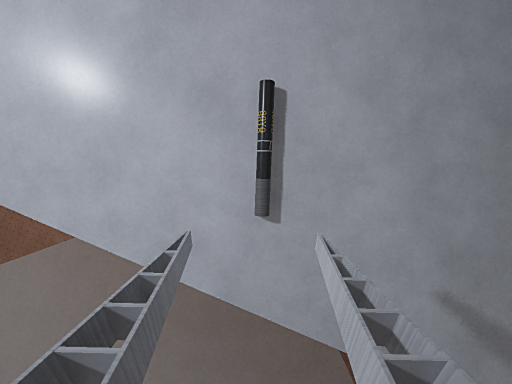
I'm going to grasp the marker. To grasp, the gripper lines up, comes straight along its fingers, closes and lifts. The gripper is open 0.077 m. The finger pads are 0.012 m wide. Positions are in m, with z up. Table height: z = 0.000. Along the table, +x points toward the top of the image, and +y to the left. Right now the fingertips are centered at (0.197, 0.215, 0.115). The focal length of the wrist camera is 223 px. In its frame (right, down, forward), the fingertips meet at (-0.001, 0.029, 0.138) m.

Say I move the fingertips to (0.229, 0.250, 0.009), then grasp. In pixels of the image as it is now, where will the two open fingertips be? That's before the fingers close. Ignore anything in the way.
(185, 180) and (257, 181)

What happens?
A finger hits the marker on the way in.

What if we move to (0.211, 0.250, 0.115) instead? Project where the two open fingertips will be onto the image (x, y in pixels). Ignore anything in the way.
(132, 215) and (258, 218)

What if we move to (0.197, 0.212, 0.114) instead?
(196, 237) and (319, 240)

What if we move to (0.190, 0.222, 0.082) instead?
(193, 233) and (294, 236)

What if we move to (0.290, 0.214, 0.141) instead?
(170, 58) and (336, 63)

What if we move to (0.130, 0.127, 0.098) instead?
(321, 322) and (428, 324)

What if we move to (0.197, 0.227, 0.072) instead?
(191, 222) and (286, 224)
